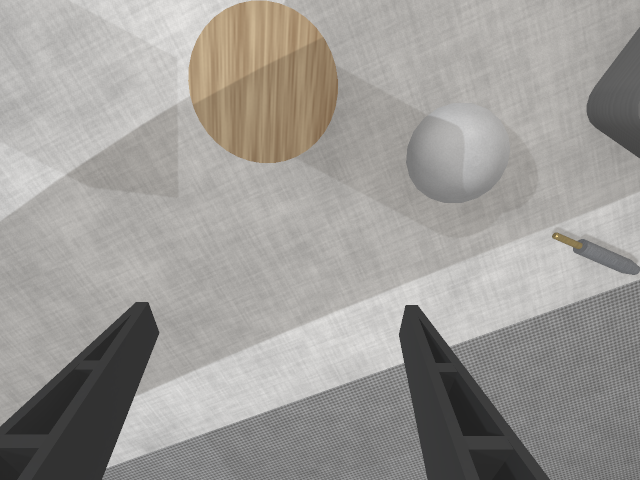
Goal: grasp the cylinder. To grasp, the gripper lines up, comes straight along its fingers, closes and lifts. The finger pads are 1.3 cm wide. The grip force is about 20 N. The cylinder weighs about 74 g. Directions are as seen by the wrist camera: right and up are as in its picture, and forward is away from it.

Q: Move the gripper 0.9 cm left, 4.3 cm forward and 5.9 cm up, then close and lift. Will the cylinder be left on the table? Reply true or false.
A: true

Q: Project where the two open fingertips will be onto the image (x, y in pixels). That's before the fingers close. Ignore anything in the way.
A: (181, 151) and (357, 154)

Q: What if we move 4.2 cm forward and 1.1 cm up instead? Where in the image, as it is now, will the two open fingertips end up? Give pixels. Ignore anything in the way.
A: (202, 268) and (378, 270)

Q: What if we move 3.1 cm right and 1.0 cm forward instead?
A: (266, 310) and (489, 312)
